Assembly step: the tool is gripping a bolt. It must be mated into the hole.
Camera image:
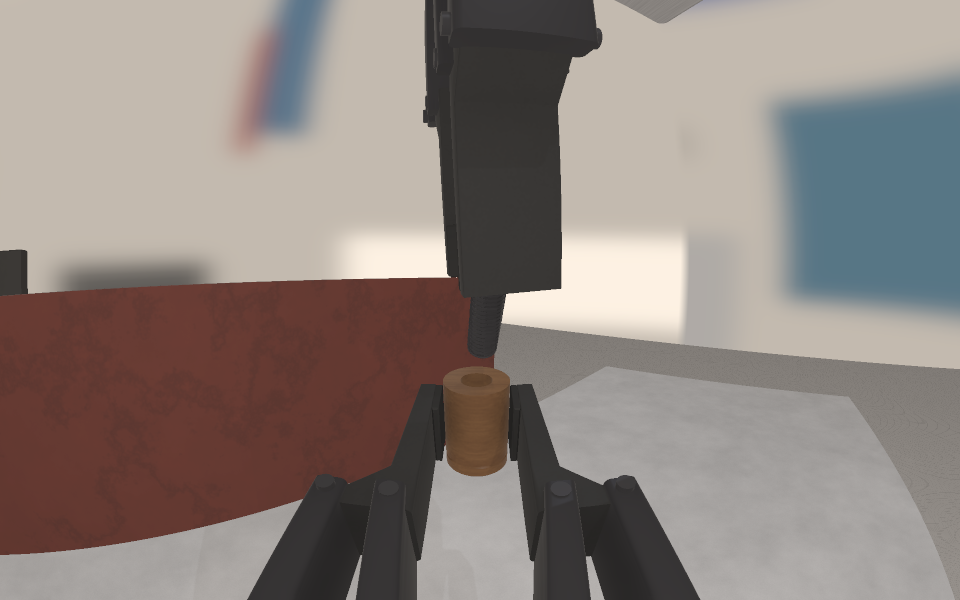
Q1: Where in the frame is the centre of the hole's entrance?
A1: (476, 379)
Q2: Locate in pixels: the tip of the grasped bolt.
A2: (481, 347)
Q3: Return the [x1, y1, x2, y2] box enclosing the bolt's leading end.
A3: [467, 336, 496, 358]
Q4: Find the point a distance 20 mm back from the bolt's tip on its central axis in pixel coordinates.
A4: (487, 303)
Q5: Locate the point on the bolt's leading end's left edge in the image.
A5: (467, 346)
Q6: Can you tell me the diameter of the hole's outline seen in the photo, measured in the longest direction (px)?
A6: 32 px
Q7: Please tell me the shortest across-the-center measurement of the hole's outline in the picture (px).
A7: 14 px
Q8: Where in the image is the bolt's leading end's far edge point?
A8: (482, 336)
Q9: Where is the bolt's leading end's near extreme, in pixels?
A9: (481, 358)
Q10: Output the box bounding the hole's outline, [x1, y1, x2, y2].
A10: [460, 373, 492, 387]
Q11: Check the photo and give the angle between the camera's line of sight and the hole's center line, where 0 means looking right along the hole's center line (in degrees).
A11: 64°
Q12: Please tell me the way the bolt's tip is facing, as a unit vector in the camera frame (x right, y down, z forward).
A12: [-0.07, 0.73, 0.68]
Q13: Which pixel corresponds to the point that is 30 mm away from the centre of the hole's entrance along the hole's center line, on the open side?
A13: (476, 292)
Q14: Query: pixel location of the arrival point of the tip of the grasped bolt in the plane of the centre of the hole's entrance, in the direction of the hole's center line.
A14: (481, 379)
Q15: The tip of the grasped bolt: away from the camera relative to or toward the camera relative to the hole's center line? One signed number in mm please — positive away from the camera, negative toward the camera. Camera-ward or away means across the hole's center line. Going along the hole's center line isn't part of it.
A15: 0.4
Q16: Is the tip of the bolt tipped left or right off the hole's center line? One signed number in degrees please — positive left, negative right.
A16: 4
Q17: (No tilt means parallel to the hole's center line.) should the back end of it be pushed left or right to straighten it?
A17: left
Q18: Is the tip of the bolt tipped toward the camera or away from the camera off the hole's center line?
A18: away
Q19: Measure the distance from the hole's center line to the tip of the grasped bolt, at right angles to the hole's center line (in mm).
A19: 1.8 mm
